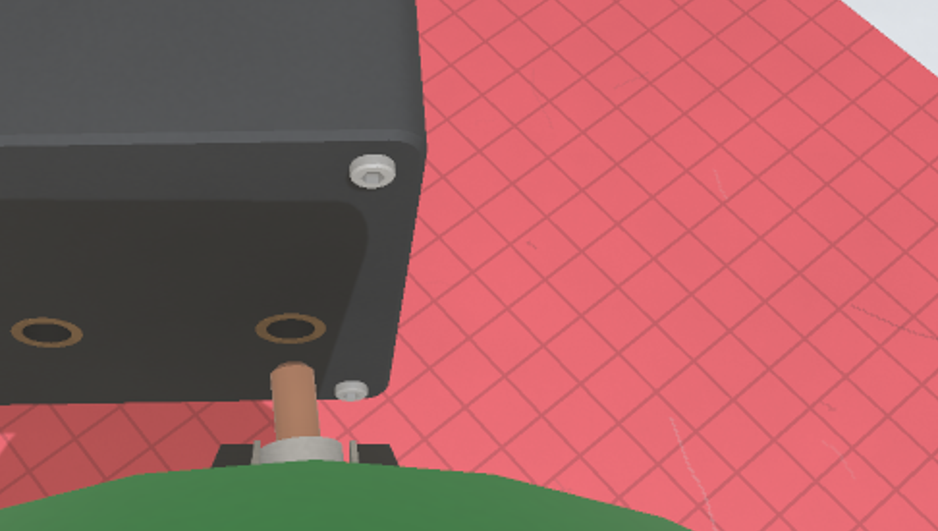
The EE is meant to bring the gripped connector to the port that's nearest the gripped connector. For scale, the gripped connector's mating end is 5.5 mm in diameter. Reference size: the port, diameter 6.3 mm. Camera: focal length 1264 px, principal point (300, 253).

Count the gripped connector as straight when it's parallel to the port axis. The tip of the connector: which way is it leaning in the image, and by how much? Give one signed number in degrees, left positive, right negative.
4°
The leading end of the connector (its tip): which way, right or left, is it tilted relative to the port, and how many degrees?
Left, 4°
